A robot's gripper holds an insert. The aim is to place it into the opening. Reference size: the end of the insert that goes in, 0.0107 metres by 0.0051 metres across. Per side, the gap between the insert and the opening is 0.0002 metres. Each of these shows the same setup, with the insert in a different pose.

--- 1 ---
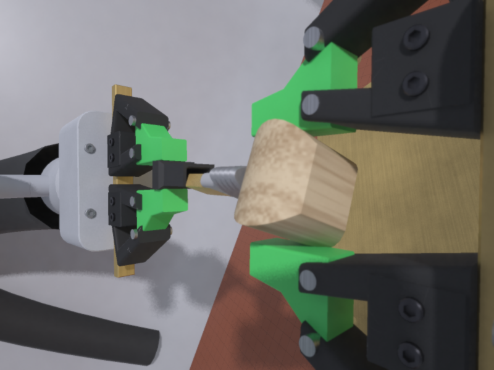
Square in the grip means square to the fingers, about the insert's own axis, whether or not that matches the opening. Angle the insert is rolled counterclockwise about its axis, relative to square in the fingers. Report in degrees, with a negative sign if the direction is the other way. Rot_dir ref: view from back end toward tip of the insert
-18
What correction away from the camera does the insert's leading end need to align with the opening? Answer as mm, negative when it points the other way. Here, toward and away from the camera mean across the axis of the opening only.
2
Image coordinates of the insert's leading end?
[198, 184]

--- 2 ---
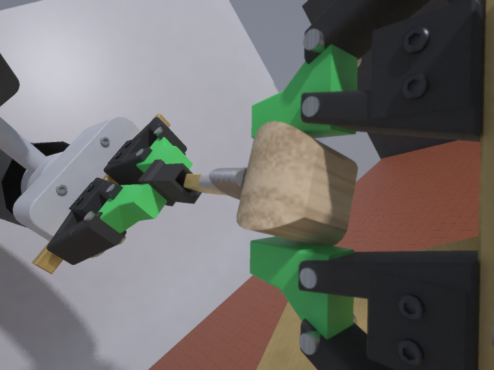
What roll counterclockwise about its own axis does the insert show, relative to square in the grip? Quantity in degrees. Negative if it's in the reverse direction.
-15
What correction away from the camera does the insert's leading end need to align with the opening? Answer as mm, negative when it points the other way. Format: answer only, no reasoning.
0
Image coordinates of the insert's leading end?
[196, 183]

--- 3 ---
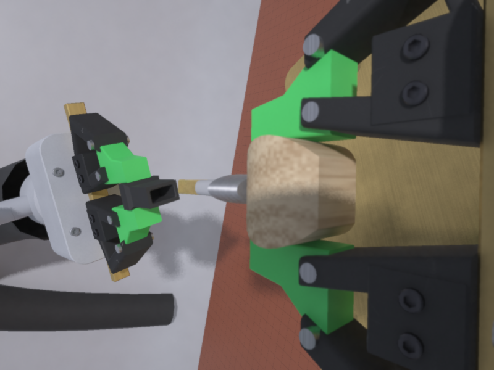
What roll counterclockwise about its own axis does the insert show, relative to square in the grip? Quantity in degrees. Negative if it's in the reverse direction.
0
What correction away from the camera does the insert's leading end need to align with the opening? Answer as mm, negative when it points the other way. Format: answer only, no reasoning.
1
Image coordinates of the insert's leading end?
[189, 186]

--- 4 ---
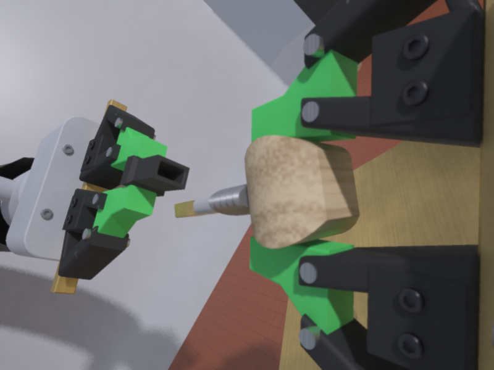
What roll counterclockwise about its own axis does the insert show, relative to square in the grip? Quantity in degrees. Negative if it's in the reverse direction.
0
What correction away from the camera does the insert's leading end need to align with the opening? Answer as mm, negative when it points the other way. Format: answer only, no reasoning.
-1
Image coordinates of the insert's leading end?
[186, 210]

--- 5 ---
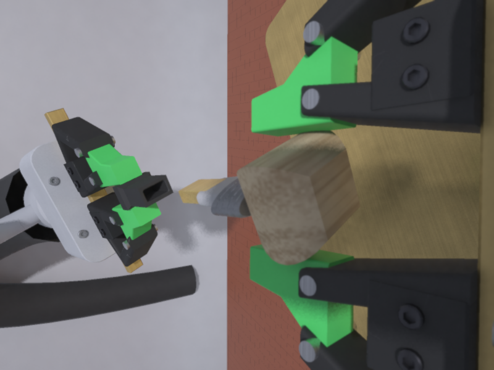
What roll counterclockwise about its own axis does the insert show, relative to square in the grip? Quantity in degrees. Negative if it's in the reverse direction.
25
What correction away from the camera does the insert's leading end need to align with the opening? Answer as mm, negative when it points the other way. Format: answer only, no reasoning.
0
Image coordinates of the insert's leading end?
[191, 190]

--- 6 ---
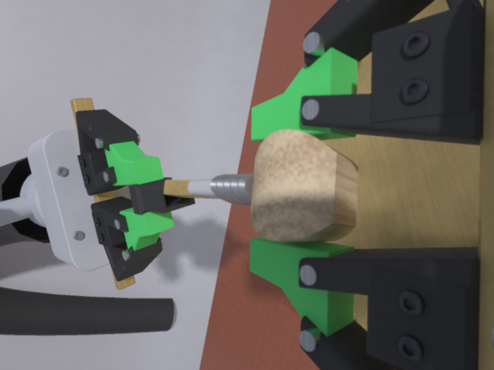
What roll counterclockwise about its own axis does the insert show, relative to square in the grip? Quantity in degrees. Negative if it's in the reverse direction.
-9
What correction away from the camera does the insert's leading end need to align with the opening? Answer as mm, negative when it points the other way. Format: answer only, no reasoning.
6
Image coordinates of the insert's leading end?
[175, 189]

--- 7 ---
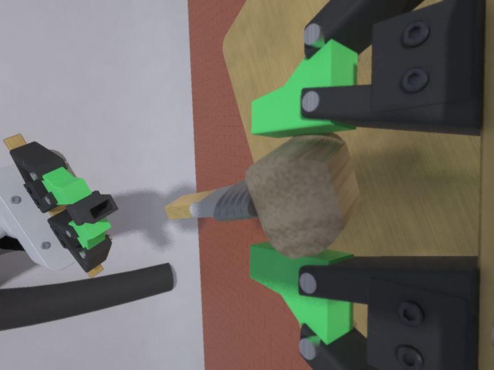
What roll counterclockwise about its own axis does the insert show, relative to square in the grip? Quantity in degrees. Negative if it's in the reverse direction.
22
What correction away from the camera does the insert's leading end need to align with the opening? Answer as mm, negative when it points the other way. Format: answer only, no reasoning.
2
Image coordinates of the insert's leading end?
[176, 207]

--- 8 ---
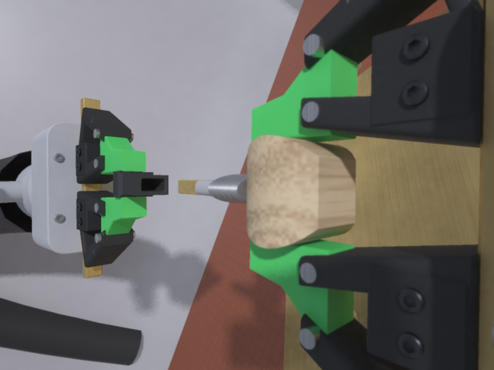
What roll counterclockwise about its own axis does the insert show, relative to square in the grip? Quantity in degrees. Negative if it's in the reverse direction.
0
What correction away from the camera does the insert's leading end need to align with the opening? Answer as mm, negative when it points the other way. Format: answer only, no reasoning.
0
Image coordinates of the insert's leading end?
[189, 186]
